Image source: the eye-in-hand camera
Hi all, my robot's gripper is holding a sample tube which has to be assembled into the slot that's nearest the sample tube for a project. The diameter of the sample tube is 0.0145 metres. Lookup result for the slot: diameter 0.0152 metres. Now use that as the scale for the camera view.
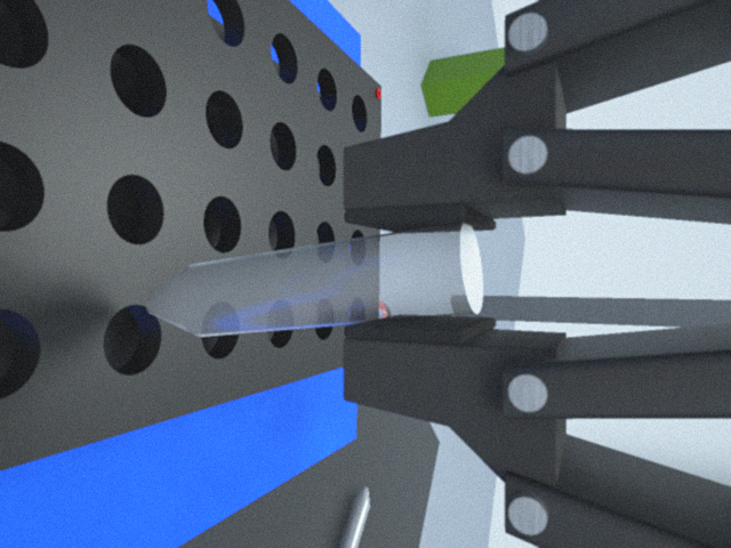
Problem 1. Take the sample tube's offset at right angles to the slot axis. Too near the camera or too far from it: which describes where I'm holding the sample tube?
Too near the camera.

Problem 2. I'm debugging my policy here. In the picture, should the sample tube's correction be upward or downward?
Downward

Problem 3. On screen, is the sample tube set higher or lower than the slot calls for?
higher

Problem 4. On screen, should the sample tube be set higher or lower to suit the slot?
lower

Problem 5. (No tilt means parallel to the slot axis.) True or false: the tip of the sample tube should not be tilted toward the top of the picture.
False

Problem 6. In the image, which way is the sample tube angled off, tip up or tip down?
Tip down

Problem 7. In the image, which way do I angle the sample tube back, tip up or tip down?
Tip up
